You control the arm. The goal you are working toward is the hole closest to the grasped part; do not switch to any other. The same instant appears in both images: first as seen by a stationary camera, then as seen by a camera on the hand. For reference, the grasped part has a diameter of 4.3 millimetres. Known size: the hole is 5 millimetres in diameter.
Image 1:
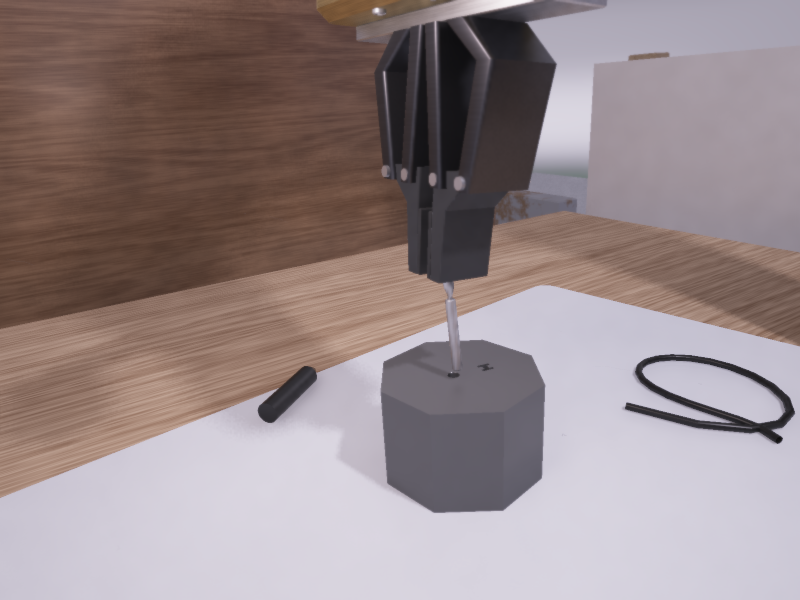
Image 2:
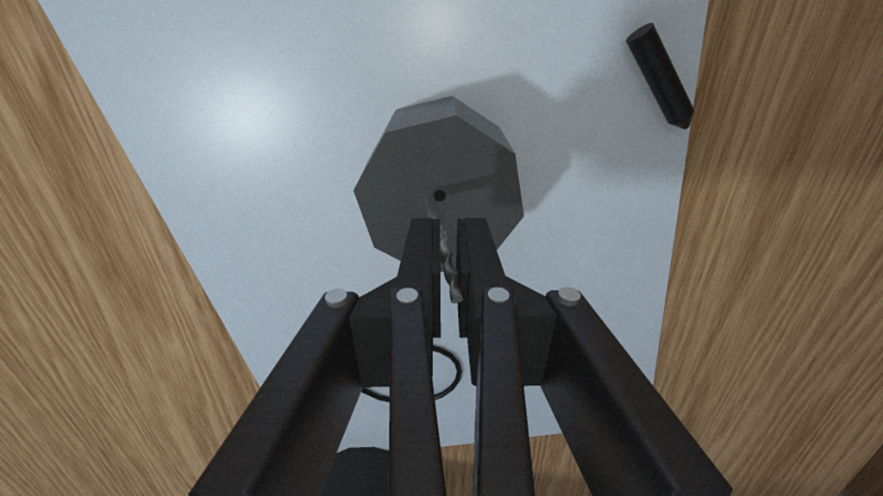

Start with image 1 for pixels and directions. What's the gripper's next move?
Tilt the grasped part's back end 4° right and 6° to the near side, pivoting on its leading end. Shift the grasped part 2 mm left and 4 mm to the far side. Then push it straight in.
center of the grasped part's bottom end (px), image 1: (457, 369)
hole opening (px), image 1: (453, 374)
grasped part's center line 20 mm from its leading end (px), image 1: (452, 323)
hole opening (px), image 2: (439, 196)
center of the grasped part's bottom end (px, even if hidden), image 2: (429, 198)
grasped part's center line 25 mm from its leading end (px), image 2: (437, 226)
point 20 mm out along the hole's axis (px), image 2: (440, 217)
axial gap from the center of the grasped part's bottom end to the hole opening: 5 mm
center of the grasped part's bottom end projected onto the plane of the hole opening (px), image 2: (429, 194)
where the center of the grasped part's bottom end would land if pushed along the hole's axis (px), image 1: (457, 379)

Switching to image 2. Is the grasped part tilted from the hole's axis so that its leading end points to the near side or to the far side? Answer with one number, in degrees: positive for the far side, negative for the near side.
0

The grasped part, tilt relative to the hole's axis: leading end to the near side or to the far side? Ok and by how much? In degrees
0°
